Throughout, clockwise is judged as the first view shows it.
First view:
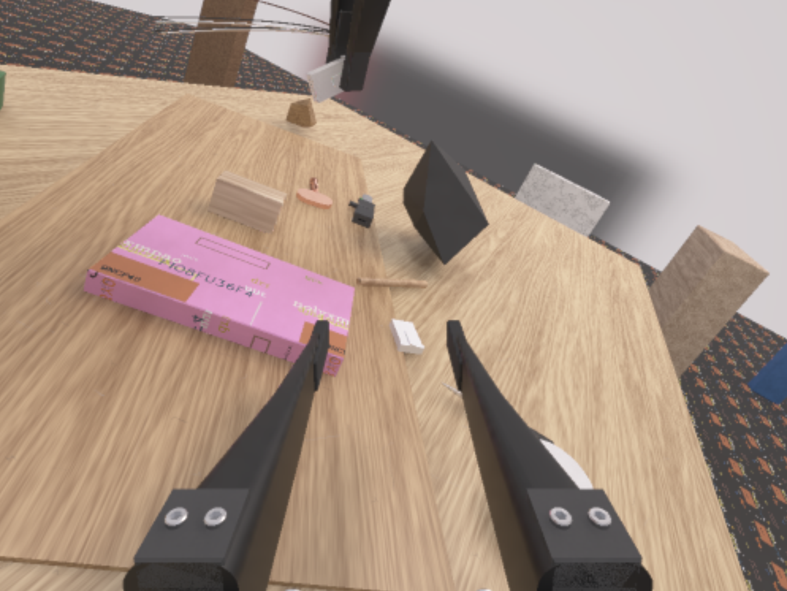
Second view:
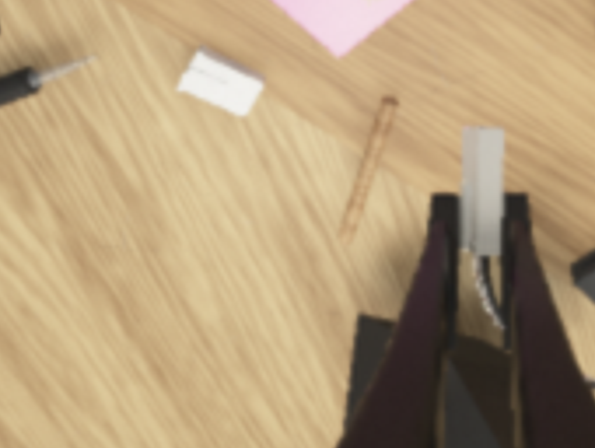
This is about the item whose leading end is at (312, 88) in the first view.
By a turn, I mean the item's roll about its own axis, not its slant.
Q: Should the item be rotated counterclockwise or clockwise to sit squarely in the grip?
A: Clockwise

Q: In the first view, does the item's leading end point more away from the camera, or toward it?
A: Toward

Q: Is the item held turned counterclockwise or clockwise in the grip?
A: Counterclockwise
